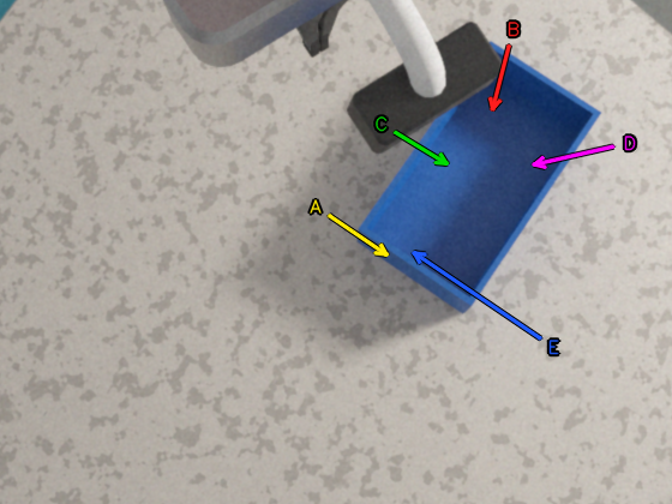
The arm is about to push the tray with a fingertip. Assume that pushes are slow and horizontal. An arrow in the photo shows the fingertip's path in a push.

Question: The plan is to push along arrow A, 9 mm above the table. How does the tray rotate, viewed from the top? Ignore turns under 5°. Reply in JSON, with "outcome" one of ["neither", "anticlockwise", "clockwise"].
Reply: {"outcome": "anticlockwise"}
